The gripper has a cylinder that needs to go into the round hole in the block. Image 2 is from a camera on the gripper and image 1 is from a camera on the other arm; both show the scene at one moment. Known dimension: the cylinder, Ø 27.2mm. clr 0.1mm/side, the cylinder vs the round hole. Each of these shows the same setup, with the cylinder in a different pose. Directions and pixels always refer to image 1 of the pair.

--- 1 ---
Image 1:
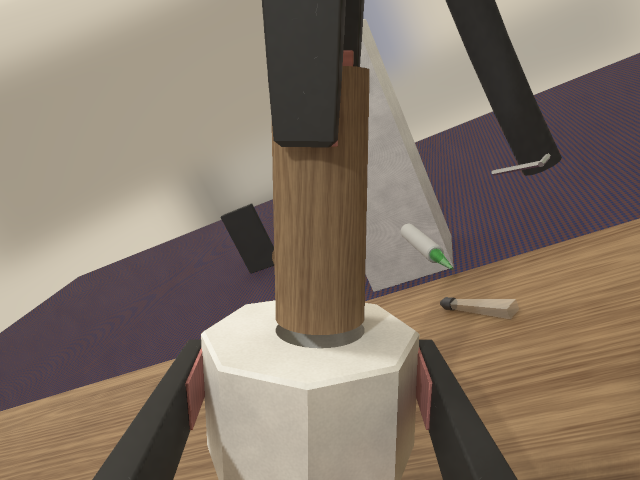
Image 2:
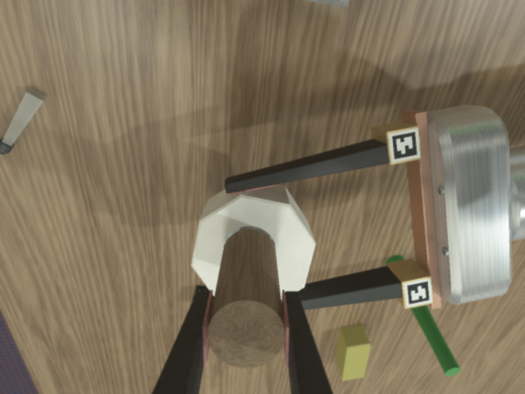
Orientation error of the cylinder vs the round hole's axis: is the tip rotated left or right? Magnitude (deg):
0°
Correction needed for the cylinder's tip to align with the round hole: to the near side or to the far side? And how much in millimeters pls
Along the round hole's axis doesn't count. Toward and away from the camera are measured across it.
0.0 mm
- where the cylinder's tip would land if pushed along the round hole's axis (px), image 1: (320, 329)

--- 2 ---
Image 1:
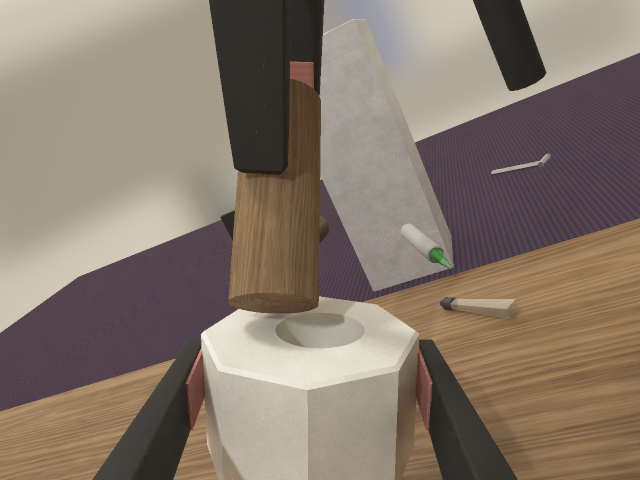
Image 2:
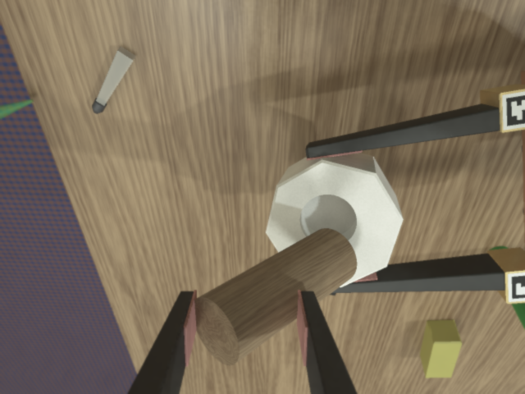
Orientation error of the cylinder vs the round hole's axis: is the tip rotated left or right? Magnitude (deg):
left, 2°
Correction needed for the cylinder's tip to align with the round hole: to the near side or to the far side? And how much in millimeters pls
far side, 0.1 mm
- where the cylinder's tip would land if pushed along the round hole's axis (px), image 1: (274, 330)

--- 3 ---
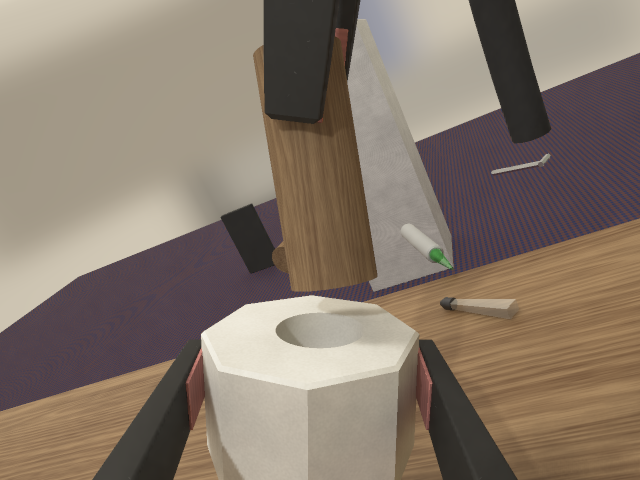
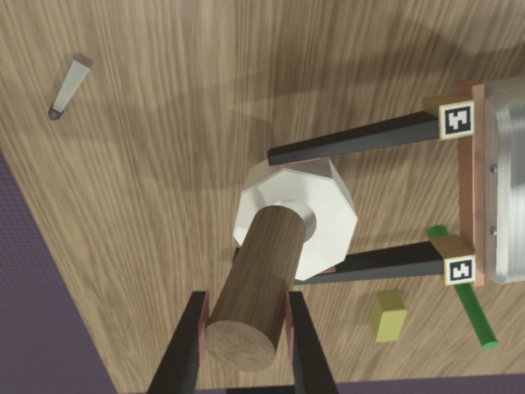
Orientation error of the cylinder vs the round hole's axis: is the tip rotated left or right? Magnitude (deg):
right, 9°
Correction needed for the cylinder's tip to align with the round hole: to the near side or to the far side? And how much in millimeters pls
near side, 4.9 mm
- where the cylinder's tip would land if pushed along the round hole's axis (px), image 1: (334, 322)

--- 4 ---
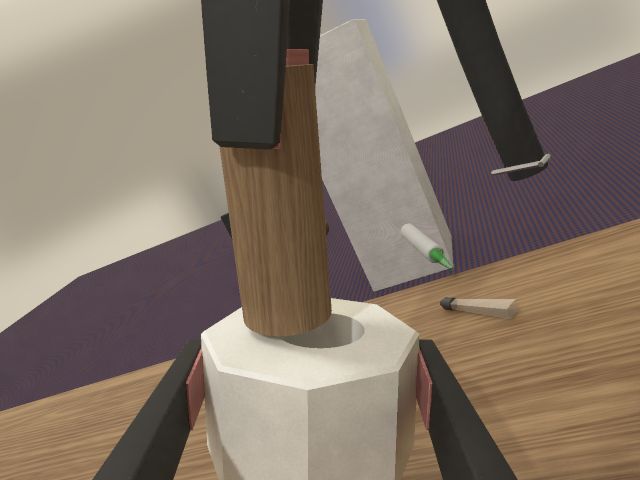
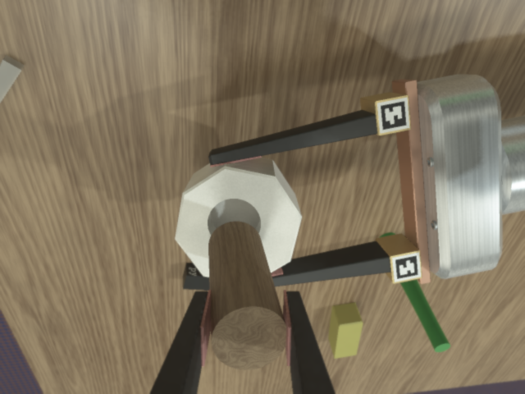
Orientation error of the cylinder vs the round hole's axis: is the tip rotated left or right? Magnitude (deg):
right, 4°
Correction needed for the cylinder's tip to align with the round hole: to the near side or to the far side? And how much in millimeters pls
near side, 1.6 mm
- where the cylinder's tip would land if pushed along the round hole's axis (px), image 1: (287, 327)
